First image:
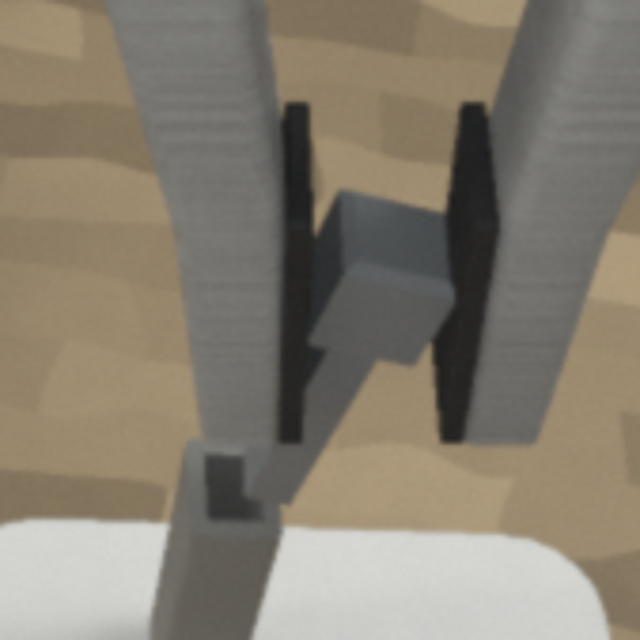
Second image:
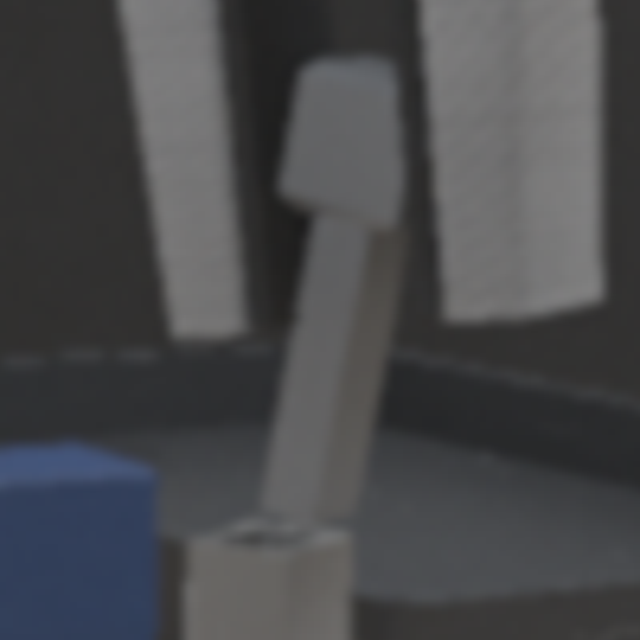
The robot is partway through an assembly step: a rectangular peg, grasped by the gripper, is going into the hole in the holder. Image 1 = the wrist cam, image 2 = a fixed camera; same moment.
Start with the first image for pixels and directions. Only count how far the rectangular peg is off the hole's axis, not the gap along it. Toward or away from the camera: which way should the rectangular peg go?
Toward the camera
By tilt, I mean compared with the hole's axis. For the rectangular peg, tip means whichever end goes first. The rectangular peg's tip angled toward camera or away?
toward
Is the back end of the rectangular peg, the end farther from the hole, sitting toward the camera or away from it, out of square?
Away from it
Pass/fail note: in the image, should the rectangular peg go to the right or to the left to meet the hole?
To the left
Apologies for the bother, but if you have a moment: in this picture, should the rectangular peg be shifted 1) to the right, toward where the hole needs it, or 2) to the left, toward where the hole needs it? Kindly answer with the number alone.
2
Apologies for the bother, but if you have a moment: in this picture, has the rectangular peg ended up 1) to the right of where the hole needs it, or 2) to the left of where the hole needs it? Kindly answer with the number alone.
1
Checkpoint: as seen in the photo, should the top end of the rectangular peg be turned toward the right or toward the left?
left
